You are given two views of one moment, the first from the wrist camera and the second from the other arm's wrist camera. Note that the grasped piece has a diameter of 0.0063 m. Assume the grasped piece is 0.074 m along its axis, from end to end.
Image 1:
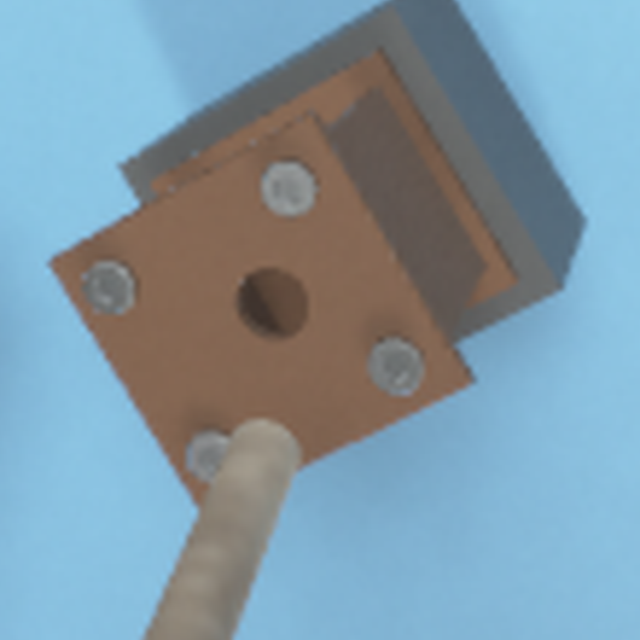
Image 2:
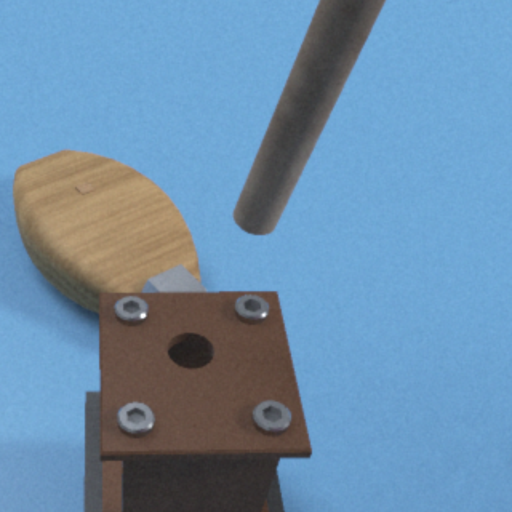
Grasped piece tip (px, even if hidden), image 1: (266, 447)
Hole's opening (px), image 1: (272, 304)
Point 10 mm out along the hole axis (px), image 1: (244, 338)
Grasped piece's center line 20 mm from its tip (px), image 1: (206, 593)
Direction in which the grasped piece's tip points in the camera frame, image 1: [0.22, -0.37, 0.90]
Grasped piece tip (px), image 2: (253, 221)
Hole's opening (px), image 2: (190, 350)
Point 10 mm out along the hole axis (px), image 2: (196, 308)
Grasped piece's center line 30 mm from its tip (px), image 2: (347, 10)
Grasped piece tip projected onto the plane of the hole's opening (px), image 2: (230, 336)
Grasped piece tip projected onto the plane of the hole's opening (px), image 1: (332, 350)
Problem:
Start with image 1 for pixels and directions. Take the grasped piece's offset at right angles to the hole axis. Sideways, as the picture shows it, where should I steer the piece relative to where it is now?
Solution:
Further left
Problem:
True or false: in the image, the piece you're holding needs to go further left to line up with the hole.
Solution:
True
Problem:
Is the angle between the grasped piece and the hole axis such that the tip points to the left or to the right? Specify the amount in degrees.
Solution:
Left, 2°
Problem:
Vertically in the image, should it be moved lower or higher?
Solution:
Higher
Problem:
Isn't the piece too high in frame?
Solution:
No
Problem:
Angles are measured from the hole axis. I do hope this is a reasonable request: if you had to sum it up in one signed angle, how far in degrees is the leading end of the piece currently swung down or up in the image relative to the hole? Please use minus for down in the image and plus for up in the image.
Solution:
+10°
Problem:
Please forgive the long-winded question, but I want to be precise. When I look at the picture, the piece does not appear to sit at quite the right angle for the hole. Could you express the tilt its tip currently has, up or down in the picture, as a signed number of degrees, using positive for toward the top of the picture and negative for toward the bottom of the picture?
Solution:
+10°
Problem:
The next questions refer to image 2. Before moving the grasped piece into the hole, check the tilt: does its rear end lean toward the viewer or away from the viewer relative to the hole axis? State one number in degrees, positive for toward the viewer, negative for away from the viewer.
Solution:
1
